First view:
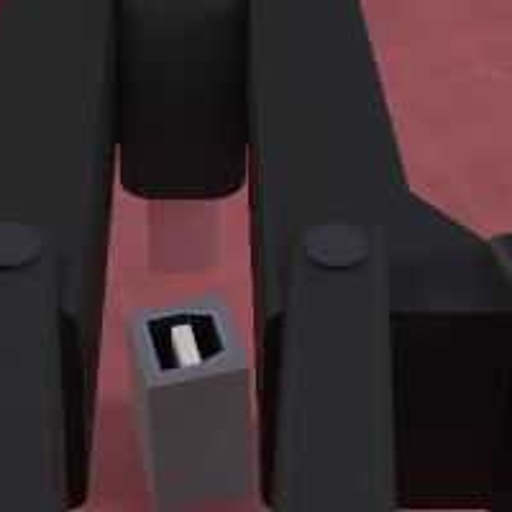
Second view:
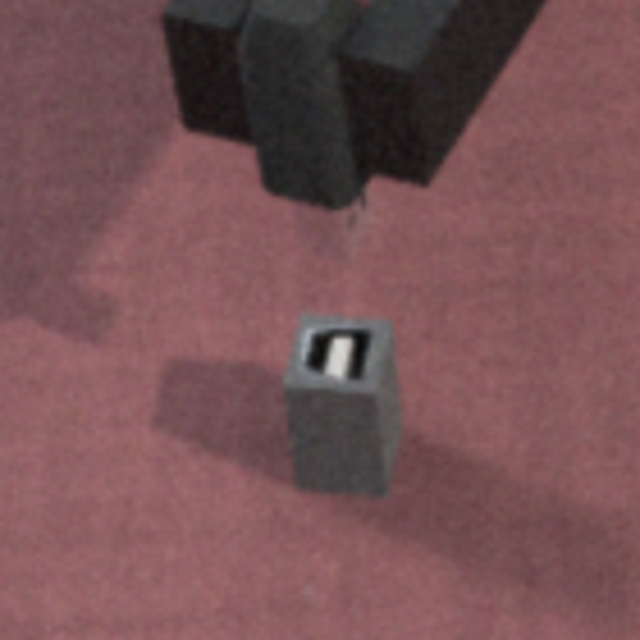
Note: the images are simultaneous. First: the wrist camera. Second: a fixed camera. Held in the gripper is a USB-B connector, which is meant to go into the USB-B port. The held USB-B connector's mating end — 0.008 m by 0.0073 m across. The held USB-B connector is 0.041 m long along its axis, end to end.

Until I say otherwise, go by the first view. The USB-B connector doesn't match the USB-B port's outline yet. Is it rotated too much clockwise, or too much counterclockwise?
It's rotated too much clockwise.
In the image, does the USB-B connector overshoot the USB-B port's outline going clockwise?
Yes.
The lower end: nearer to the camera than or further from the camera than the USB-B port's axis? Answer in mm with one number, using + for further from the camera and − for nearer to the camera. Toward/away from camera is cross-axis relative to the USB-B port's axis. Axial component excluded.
-4.1
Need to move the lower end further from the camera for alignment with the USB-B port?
Yes
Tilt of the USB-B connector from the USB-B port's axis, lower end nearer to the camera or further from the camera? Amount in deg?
Nearer, 1°
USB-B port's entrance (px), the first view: (185, 339)
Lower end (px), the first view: (183, 251)
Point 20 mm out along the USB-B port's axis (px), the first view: (178, 202)
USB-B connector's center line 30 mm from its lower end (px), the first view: (181, 15)
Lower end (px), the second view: (336, 237)
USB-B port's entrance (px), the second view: (337, 352)
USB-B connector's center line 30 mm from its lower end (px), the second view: (306, 60)
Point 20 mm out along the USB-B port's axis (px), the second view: (324, 241)
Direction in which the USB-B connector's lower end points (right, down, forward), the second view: [0.04, 0.60, 0.80]
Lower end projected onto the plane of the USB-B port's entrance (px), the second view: (346, 329)
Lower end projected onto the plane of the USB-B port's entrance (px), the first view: (190, 365)
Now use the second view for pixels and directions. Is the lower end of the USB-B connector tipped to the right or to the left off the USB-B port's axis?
Right
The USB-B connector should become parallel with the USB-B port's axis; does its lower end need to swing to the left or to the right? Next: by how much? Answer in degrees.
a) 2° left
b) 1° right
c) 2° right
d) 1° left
a
